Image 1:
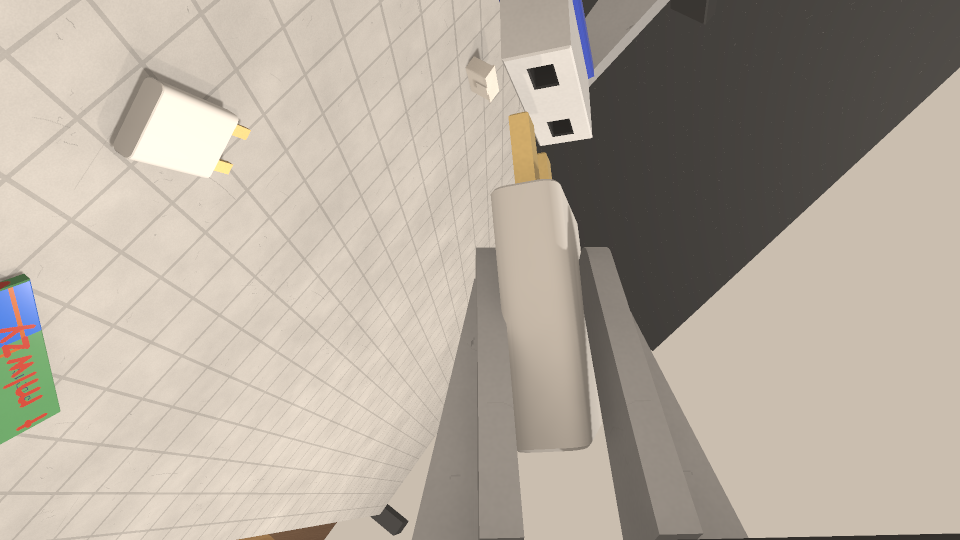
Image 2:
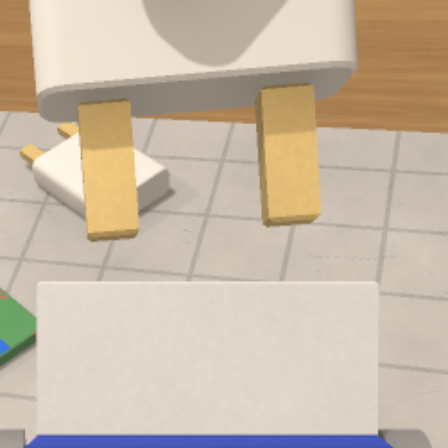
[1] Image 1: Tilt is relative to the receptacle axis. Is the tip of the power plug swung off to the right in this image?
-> No.
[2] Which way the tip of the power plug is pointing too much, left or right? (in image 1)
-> It points too much to the left.
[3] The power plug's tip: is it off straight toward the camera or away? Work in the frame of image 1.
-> Toward, by 4.0°.
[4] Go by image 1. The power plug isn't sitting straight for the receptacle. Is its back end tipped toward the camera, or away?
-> Away
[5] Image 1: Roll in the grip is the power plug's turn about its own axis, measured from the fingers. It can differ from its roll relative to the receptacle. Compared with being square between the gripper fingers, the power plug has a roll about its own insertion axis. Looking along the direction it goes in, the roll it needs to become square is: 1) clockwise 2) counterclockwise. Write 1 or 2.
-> 1
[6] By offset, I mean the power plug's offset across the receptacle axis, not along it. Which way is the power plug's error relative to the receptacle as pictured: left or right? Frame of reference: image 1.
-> Left
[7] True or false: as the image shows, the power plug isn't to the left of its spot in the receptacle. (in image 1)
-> False
